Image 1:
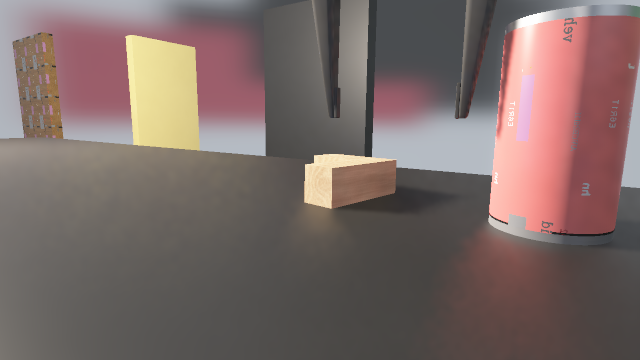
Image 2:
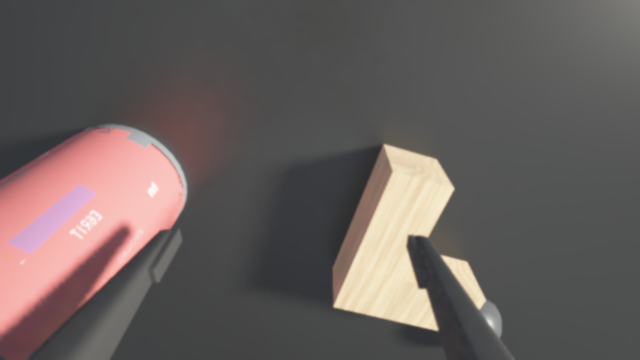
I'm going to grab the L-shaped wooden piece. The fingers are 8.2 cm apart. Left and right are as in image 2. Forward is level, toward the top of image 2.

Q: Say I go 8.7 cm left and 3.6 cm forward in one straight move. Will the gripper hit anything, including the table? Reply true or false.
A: true
